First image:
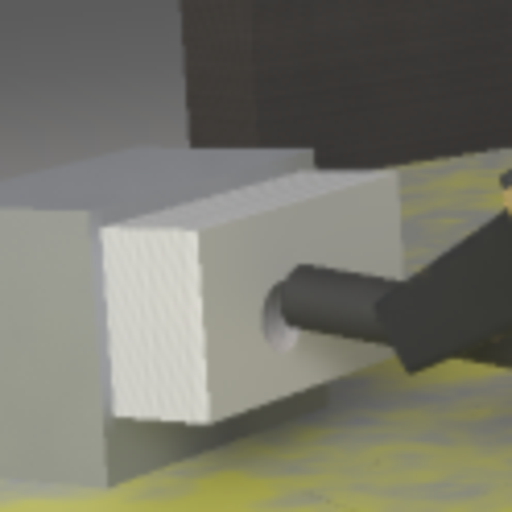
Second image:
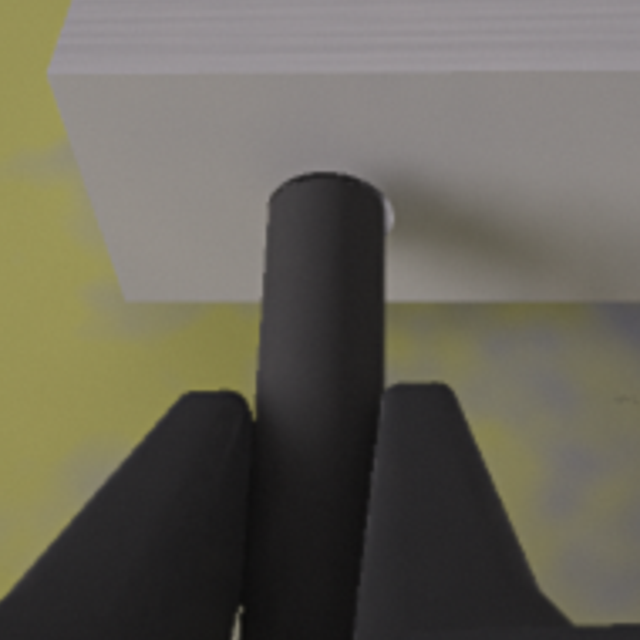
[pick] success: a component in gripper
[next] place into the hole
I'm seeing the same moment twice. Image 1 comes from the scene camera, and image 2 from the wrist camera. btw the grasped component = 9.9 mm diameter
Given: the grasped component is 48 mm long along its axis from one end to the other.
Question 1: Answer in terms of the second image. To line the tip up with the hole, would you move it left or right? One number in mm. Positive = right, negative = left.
0.3
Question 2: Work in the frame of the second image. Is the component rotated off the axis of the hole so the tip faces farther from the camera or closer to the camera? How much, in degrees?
7 degrees closer
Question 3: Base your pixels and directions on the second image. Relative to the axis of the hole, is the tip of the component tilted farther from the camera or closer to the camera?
closer
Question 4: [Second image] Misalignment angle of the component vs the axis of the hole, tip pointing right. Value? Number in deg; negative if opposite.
-4
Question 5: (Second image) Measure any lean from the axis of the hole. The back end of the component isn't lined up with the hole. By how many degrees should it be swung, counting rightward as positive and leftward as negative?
-4°
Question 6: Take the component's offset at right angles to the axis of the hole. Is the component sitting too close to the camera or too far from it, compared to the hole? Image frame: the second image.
Too close
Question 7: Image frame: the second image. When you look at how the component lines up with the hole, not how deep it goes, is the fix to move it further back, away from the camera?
Yes
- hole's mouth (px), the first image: [282, 316]
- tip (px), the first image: [294, 295]
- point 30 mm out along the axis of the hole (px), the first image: [455, 326]
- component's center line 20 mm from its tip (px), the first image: [411, 316]
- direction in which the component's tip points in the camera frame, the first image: [-0.78, -0.20, 0.60]
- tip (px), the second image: [327, 207]
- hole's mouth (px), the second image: [330, 215]
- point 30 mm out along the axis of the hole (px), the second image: [292, 525]
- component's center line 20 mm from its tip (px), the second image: [319, 424]
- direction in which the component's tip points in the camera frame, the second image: [-0.03, -0.81, 0.58]
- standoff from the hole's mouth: 2.2 mm
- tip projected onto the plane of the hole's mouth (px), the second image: [329, 188]
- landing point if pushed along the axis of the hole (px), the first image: [282, 294]
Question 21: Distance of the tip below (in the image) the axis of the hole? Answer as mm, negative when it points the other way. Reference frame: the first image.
-3.4
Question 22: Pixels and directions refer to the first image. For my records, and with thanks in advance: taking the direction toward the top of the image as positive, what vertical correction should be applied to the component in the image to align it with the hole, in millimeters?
-3.4 mm
